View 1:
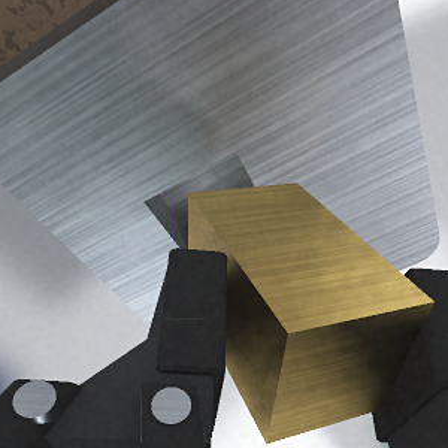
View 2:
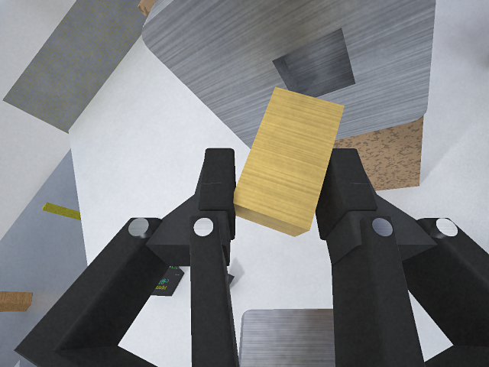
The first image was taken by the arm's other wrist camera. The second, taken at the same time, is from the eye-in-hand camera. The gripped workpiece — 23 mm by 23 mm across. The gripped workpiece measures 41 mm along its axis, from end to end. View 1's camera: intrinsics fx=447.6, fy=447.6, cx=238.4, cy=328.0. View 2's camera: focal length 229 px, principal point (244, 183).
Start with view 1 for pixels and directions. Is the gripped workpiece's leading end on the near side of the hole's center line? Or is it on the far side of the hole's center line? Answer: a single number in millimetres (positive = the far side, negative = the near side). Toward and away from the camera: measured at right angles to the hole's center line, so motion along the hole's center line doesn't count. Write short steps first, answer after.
View 1: tip at (240, 240), hole at (214, 217)
View 2: tip at (301, 116), hole at (315, 72)
Let g be the gap along the axis, d the offset away from view 1's camera, and s the offset to the right in view 1
s ≈ 4.9 mm
In view 1 it looks 5.5 mm out along the axis: 0.57 g + 0.82 d - 0.03 s = 5.5
In view 2 it looks 14.0 mm out along the axis: 0.64 g - 0.76 d - 0.04 s = 14.0
Solving: g = 16.6 mm, d = -4.7 mm
Answer: -4.7
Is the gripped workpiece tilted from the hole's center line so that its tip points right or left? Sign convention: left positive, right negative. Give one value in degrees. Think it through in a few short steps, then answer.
Tip at (240, 240)
30 mm back along its center line: (308, 328)
If it were straight, that would be at (263, 349)
The difference has a component of 48.1 px right
At about 6.02 px/mm, that's 48.1 / 6.02 = 8.0 mm
Its tail end leans asin(8.0 / 30) = 15° that way, so its tip points left
Answer: 15
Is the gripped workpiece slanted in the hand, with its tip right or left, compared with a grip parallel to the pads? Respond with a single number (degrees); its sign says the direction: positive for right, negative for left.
-20
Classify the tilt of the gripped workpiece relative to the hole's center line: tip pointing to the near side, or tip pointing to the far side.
Far side
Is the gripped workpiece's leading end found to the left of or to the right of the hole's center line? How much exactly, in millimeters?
4.9 mm right
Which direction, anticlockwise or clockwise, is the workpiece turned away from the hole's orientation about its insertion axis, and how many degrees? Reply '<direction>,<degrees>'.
clockwise,33
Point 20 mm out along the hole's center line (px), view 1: (222, 270)
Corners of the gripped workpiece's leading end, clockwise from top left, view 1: (188, 192), (297, 182), (281, 277), (187, 293)
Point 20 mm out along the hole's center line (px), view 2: (316, 113)
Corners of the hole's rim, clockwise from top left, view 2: (271, 61), (341, 27), (355, 83), (296, 104)
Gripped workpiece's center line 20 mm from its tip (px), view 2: (286, 163)
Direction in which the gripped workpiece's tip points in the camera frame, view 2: [0.34, -0.90, 0.27]
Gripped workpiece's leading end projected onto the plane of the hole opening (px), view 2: (301, 84)
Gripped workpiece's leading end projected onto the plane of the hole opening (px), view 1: (231, 196)
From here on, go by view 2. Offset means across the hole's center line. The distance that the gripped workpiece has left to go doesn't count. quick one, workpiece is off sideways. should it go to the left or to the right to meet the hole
to the right
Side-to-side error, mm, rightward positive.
-5.0 mm
